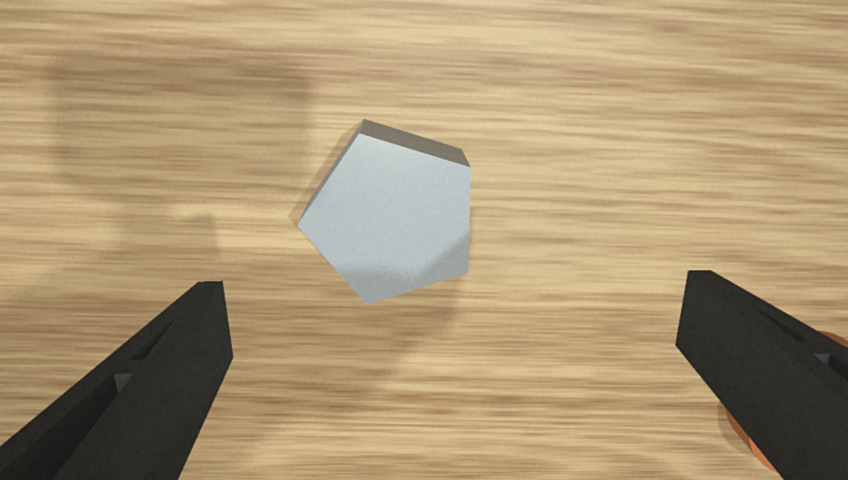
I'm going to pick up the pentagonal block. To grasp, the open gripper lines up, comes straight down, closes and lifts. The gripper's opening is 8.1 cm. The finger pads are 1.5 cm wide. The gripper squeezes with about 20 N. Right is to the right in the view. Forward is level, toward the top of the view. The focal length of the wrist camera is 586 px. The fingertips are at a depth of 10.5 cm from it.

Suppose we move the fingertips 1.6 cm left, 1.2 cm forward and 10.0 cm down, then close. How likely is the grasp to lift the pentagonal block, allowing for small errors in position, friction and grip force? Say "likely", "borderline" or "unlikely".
borderline
